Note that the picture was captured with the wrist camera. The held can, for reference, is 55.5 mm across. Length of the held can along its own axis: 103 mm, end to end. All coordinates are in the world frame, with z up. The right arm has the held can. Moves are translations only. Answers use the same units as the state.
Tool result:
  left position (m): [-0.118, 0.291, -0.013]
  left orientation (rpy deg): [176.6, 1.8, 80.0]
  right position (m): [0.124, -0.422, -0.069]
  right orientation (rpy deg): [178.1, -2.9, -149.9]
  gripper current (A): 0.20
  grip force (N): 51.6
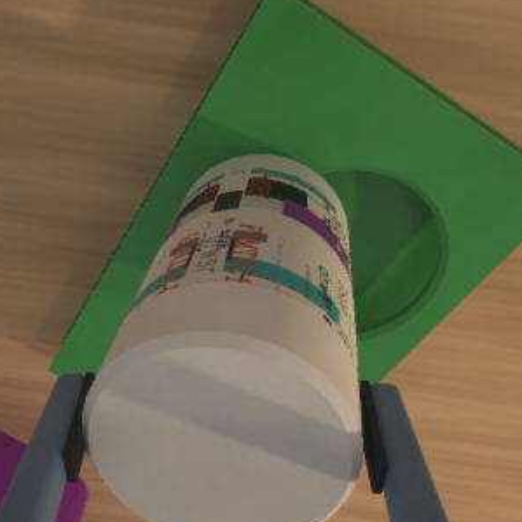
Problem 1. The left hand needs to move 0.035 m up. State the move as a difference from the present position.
[0.000, 0.000, 0.035]
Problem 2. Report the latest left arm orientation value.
[176.6, 1.8, 80.0]
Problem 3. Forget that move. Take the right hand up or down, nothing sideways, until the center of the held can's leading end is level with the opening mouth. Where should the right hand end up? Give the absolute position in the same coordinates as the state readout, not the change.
[0.124, -0.422, -0.071]
